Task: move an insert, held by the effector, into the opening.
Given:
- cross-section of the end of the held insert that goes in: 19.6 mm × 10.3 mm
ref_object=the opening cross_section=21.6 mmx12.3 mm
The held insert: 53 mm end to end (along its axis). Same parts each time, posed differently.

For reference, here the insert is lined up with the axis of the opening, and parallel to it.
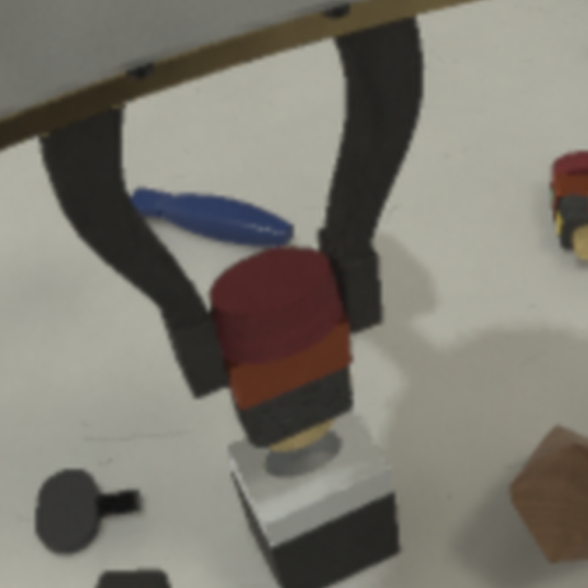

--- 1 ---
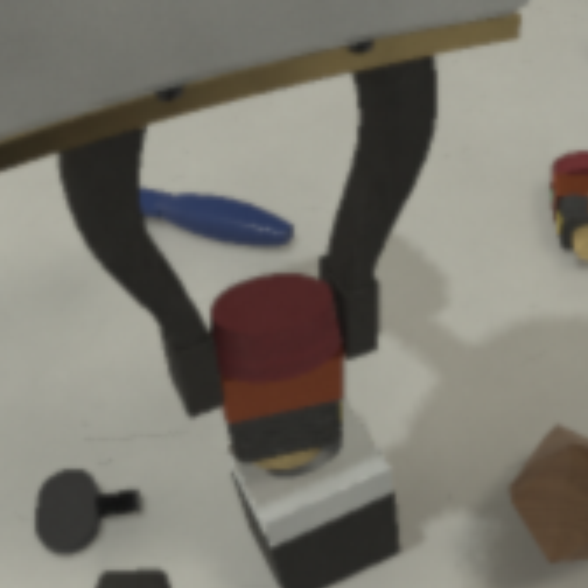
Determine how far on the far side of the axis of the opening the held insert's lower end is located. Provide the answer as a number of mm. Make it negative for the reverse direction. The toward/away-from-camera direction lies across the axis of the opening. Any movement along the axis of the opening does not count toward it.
-1

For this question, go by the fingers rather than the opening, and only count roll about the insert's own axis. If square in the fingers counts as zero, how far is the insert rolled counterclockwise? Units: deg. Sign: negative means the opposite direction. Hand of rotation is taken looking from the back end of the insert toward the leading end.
-11

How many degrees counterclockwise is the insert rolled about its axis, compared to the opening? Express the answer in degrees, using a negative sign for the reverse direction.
-11

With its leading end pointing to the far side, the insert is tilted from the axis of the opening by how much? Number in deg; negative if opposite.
-1

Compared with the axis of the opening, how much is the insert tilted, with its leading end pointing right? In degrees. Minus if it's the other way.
-4
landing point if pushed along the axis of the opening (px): (288, 460)
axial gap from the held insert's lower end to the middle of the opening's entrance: 3 mm

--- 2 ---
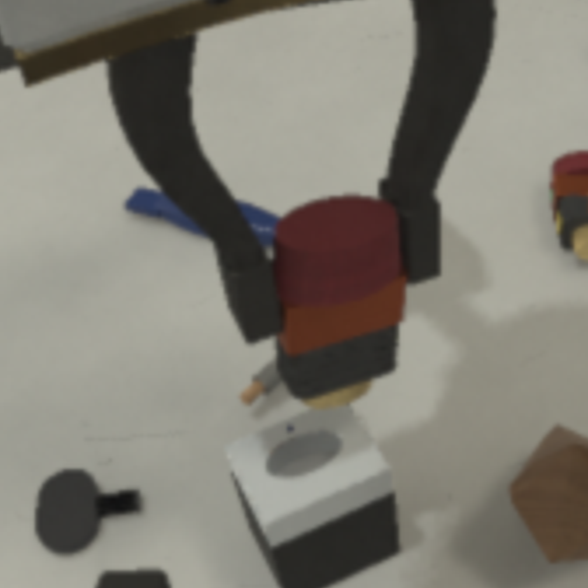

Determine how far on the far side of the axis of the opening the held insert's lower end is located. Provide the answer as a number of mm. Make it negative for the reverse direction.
4

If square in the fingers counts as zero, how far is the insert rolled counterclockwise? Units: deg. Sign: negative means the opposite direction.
0

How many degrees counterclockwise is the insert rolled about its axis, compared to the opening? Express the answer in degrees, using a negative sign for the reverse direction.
-2

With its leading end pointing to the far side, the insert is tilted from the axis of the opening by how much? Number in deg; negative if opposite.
-2

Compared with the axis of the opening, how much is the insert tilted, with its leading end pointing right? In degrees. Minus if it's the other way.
-5
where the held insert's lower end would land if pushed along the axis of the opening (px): (343, 433)
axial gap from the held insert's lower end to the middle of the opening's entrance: 17 mm

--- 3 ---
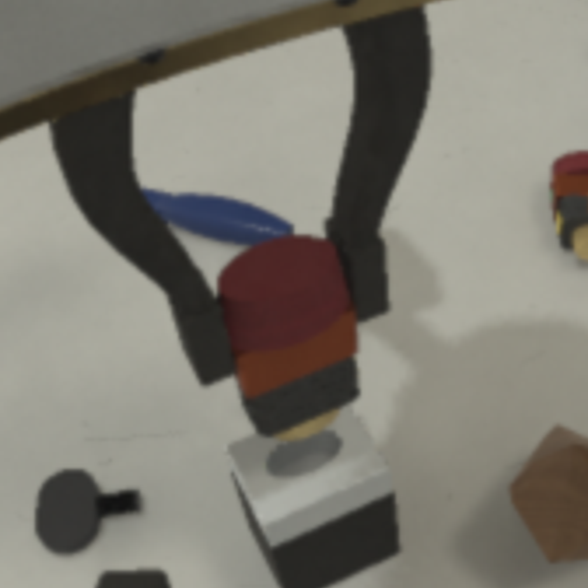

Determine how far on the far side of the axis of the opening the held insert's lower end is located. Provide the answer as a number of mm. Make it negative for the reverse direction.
2

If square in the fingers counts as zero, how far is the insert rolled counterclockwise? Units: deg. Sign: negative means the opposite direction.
0

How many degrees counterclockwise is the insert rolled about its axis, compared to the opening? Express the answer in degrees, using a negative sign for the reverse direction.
0

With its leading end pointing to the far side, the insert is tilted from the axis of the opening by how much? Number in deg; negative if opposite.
0

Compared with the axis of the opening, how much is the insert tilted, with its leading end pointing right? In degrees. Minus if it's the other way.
0
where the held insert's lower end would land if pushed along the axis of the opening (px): (310, 445)
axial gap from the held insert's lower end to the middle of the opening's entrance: 10 mm
